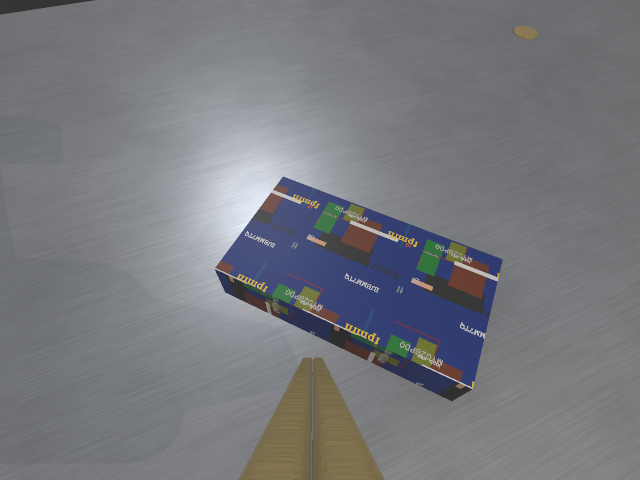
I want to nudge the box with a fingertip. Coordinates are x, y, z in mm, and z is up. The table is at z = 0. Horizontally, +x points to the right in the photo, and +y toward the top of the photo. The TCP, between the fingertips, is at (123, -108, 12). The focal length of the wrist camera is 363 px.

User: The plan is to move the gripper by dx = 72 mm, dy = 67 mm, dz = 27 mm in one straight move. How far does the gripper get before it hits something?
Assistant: About 15 mm

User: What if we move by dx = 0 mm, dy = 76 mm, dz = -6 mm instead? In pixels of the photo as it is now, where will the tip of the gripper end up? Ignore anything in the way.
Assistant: (314, 233)

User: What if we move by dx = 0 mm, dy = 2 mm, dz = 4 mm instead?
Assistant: (313, 367)

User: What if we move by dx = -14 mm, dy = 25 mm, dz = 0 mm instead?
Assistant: (282, 318)

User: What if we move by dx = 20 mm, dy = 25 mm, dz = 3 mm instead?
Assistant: (358, 317)
